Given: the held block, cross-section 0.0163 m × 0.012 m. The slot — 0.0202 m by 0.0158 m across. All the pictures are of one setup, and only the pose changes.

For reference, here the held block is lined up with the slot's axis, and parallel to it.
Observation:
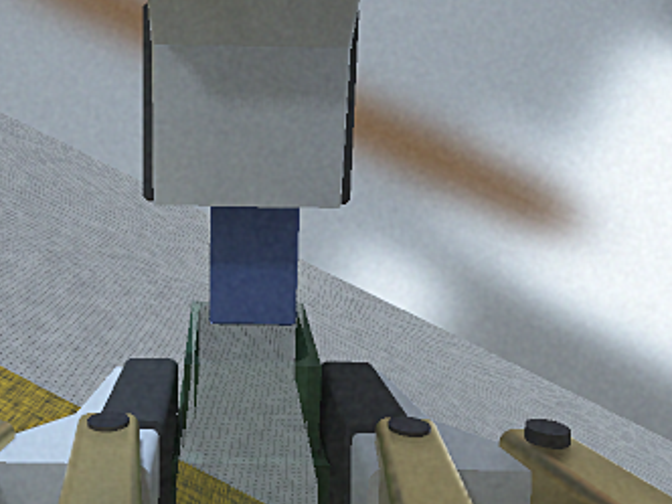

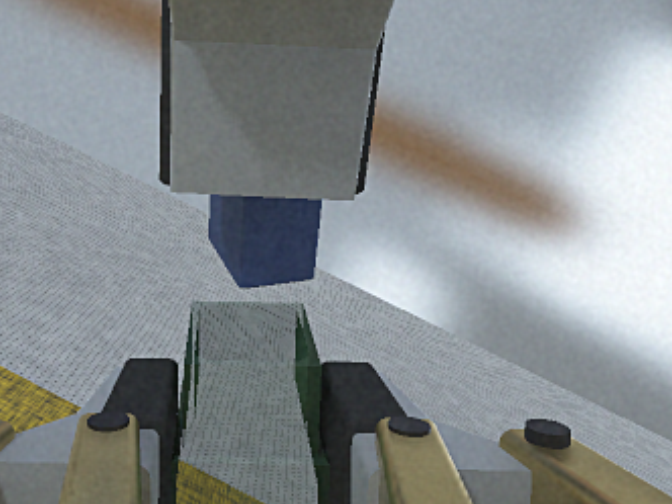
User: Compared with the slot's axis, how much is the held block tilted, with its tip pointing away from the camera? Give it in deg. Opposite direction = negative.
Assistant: 11
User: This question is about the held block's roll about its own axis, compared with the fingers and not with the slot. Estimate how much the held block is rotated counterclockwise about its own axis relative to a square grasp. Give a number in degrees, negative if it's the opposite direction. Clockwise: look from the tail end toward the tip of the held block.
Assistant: 18
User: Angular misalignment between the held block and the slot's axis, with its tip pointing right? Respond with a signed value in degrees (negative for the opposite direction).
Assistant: -2

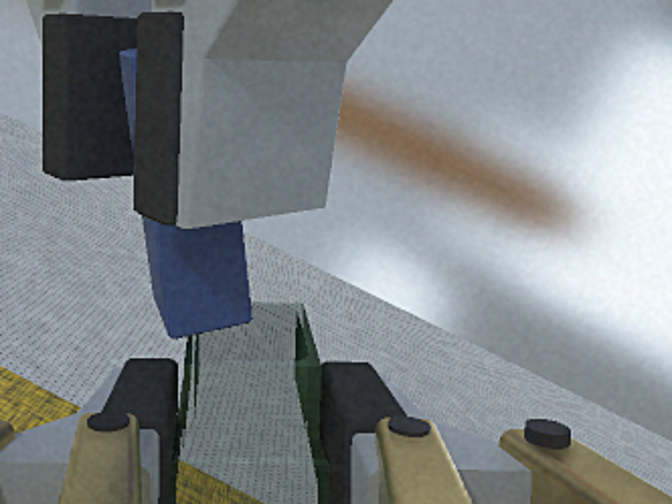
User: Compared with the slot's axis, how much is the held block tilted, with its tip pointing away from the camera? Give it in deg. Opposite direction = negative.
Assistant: 3
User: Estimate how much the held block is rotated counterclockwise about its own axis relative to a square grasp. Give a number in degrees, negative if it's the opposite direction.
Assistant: -23
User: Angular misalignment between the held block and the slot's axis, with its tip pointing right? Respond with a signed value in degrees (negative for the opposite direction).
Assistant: 7

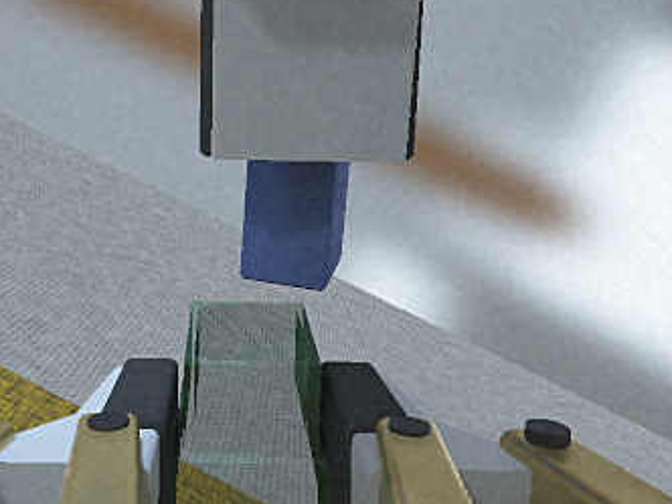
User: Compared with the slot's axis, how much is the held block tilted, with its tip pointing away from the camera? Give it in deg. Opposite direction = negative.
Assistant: 0
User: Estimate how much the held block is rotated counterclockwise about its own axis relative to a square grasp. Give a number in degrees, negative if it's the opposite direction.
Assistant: -17
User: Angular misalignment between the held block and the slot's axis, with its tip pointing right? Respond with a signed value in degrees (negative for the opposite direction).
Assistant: -3

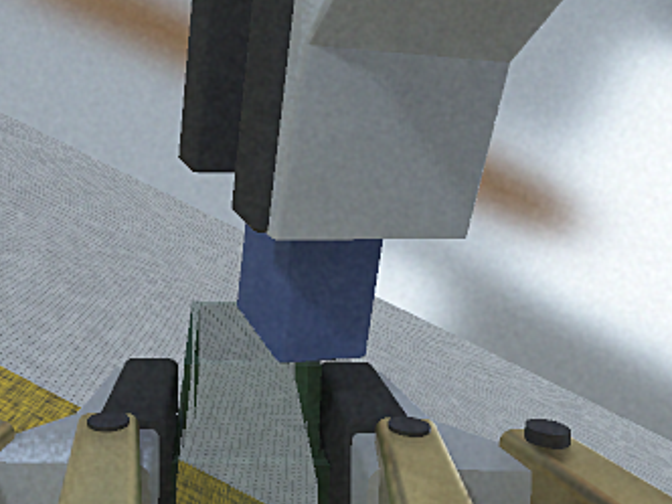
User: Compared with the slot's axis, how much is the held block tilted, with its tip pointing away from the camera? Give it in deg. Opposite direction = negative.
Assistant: 2
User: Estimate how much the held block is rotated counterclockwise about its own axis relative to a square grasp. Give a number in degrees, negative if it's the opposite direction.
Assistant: 0
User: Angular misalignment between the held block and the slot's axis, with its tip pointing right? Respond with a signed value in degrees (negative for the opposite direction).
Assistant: -5

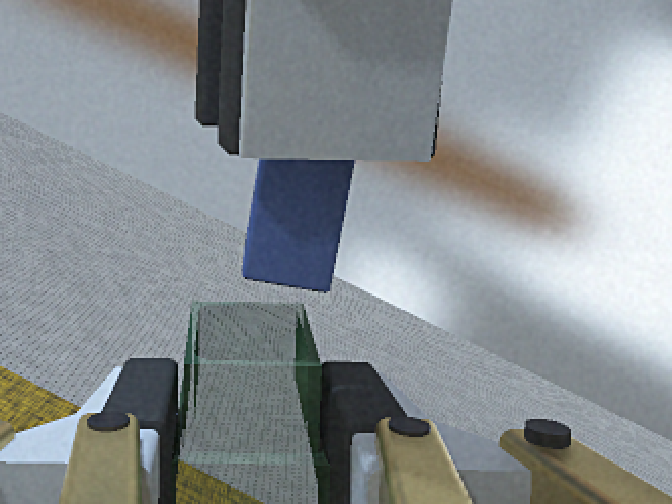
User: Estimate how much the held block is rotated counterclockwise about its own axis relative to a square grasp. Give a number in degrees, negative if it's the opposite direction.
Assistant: -12
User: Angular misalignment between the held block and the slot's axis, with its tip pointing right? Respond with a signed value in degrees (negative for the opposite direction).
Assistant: -8

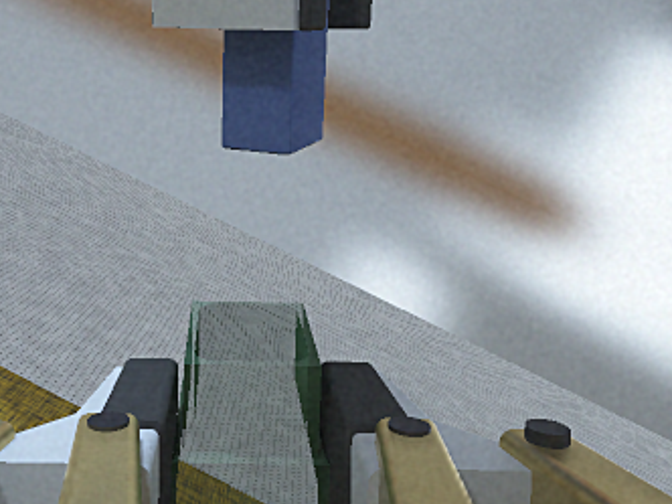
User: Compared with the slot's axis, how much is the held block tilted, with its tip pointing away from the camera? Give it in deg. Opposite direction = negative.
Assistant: 2
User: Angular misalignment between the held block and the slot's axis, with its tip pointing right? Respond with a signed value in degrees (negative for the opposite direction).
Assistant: 0

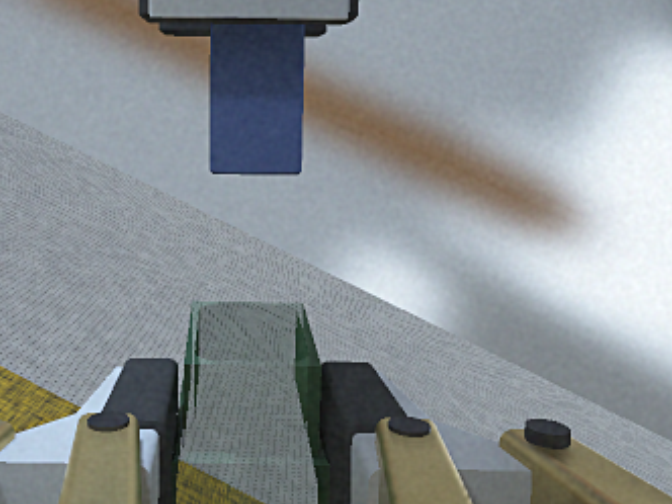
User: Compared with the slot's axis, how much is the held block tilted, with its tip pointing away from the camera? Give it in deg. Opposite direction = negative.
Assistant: -3
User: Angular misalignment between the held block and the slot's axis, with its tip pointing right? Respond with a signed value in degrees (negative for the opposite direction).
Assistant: 1
